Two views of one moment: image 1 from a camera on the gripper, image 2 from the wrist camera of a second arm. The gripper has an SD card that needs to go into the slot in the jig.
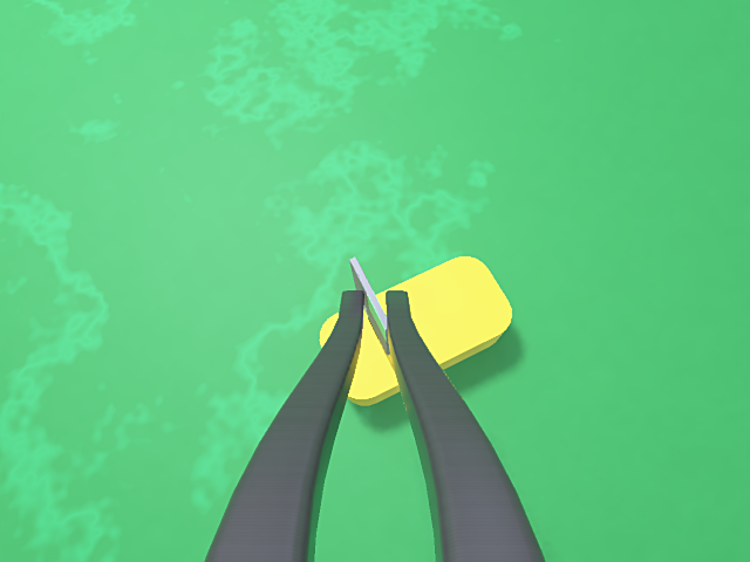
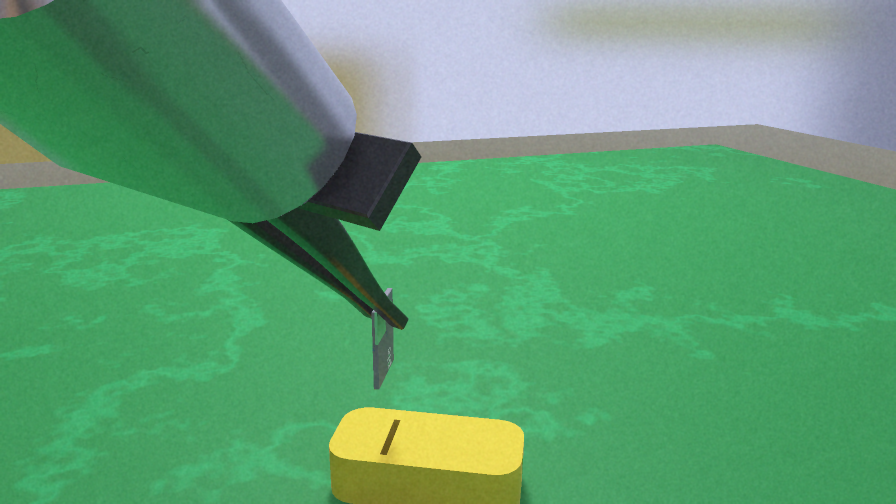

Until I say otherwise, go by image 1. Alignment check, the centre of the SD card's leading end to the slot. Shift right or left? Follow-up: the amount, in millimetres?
Right, 2.5 mm
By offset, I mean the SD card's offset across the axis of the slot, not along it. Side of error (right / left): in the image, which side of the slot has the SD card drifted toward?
Left
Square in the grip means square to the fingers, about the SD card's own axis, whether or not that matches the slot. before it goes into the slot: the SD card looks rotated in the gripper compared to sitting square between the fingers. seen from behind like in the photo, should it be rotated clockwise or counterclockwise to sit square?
clockwise
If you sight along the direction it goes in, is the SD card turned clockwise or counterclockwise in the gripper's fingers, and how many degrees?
Counterclockwise, 26 degrees
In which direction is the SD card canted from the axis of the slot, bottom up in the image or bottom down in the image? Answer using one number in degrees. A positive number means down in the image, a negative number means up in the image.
0
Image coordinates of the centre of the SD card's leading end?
(374, 323)
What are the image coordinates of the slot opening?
(383, 343)
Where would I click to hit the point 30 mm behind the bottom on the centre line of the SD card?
(370, 294)
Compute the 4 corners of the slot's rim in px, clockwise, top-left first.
(367, 318), (373, 315), (400, 369), (394, 372)
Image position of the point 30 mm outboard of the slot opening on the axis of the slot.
(381, 321)
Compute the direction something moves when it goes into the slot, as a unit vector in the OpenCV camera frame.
[0.04, 0.36, 0.93]
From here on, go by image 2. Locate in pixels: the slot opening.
(390, 436)
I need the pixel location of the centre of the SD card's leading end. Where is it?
(384, 374)
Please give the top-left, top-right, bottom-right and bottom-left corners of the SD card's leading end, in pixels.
(388, 359), (393, 360), (379, 390), (373, 389)
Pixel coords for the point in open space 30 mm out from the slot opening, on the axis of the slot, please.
(389, 371)
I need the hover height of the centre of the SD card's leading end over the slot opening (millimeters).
27.8 mm
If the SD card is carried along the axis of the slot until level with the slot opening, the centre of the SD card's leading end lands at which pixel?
(385, 434)
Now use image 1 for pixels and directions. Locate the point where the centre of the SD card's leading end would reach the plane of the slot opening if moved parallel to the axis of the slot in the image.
(377, 343)
